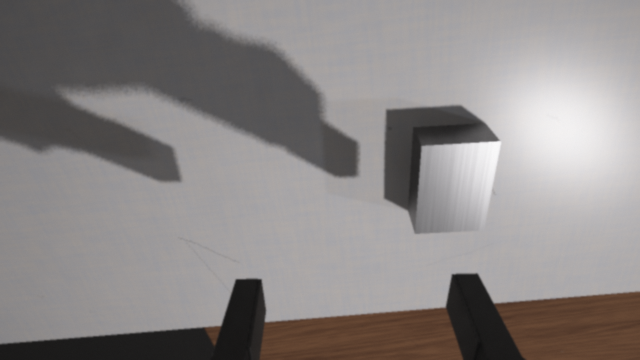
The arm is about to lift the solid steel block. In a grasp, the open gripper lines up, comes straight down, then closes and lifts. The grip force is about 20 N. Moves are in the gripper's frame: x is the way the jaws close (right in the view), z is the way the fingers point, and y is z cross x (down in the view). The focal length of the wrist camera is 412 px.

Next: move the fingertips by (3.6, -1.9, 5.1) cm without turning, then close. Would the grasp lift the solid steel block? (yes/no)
yes
